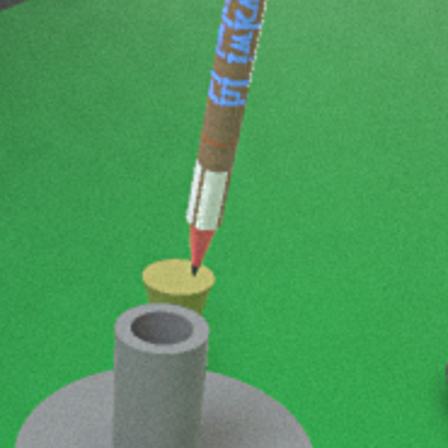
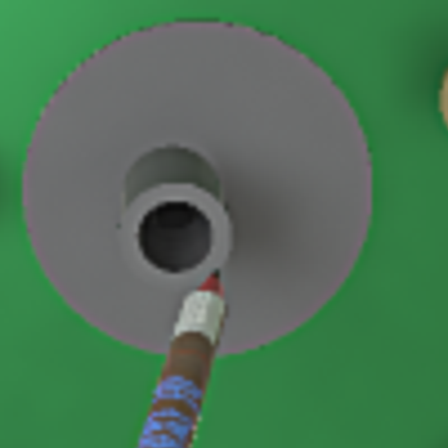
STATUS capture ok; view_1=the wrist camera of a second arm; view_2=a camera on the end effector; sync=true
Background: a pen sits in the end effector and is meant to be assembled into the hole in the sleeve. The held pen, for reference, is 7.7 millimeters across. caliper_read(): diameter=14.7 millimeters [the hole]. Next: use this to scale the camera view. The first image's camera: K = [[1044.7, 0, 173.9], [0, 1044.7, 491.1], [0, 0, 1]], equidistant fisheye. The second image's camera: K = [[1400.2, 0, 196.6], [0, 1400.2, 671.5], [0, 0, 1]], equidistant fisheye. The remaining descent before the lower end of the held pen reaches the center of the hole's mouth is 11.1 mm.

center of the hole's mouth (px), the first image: (162, 327)
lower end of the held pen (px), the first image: (193, 276)
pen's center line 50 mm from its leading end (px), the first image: (228, 93)
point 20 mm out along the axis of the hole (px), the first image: (166, 251)
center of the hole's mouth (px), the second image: (175, 236)
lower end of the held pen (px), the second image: (216, 270)
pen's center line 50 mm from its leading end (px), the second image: (178, 400)
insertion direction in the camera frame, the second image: [-0.04, -0.52, 0.85]
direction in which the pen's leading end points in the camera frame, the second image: [0.13, -0.65, 0.75]
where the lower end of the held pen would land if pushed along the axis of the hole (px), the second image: (213, 256)
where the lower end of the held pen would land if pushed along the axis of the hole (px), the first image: (190, 317)
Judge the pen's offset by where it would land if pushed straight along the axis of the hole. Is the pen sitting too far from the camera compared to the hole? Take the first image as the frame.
Yes
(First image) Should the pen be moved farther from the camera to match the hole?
No
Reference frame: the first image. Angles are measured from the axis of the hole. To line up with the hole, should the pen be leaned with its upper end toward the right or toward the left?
Its upper end should be leaned toward the left.
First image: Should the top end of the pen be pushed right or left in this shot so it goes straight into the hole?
Left.
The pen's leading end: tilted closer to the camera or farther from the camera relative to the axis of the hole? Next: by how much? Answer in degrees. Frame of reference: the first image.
farther, 13°
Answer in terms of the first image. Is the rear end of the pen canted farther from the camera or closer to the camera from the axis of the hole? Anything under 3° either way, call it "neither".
closer
